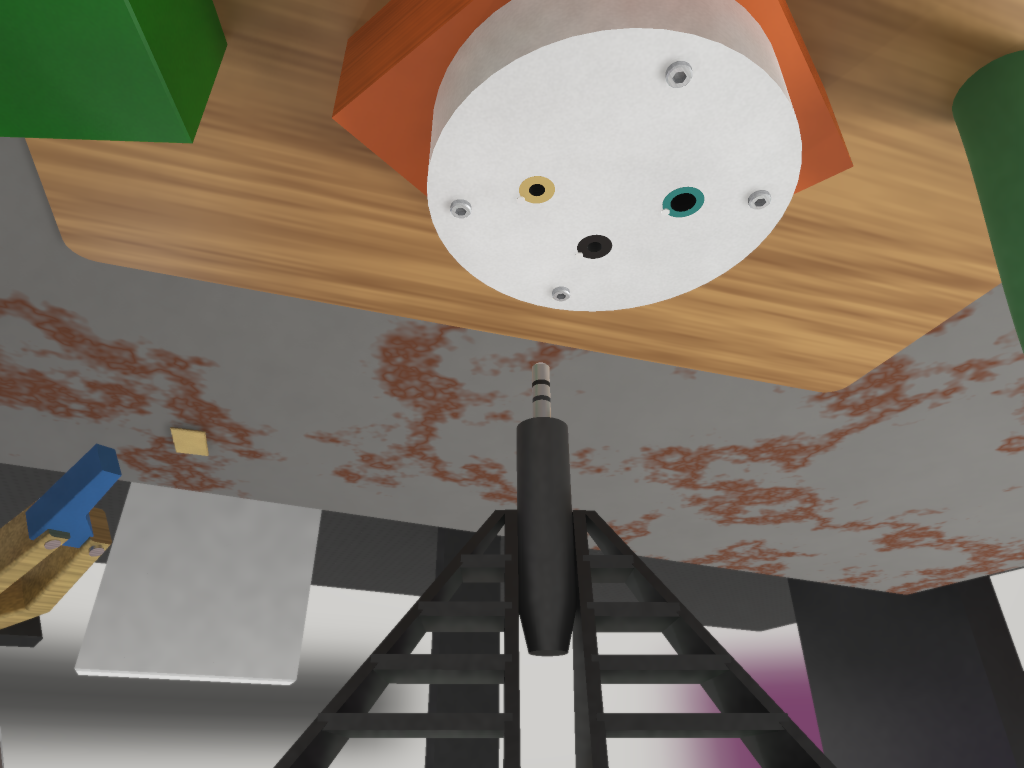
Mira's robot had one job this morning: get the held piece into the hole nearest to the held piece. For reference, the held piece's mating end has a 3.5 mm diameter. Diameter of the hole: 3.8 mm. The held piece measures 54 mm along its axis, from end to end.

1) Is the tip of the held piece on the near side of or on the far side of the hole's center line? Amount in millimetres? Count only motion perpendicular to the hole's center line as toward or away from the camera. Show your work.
Tip at (540,365), hole at (536,189)
Gap along the axis ≈ 46.0 mm
Pushed straight in, it lands at (535,199)
Its miss has a component of 9.0 px to the far side
Scale that way ≈ 3.23 px/mm
Offset = 9.0 / 3.23 = 2.8 mm
=> 2.8 mm to the far side

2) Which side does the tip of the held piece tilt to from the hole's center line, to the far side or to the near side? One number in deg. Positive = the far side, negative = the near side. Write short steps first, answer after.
If it were straight, the held piece would be seen about 58° from end-on
It's seen about 58° from end-on
Its tail end leans 58 - 58 = 0°
=> 0

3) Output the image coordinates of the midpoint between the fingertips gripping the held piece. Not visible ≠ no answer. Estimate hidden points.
(544,515)

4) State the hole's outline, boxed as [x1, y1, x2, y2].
[528, 183, 545, 196]

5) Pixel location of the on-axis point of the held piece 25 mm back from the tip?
(543,483)

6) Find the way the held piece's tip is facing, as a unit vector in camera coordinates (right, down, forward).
[0.00, -0.86, 0.51]

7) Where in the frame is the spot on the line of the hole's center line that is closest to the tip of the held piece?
(541,358)

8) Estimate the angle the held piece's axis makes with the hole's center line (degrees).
0
